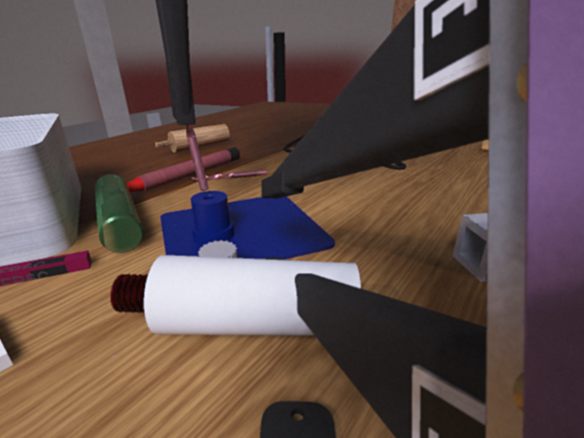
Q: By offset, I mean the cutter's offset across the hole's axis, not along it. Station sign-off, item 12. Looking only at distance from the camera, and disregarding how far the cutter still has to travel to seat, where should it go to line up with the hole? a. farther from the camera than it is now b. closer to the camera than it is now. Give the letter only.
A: b

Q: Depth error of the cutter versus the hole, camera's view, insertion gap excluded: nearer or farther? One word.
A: farther

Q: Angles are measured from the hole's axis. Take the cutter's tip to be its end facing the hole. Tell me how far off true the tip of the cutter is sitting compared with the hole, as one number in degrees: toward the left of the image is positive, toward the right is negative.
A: -6°

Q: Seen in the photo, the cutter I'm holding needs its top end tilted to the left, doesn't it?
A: No

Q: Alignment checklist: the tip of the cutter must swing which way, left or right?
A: left

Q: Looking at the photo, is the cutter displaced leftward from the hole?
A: Yes

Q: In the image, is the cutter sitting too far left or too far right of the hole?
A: Left

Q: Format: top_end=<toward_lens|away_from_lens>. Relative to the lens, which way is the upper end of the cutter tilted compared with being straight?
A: top_end=away_from_lens

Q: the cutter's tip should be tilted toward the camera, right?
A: no

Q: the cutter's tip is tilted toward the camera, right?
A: yes
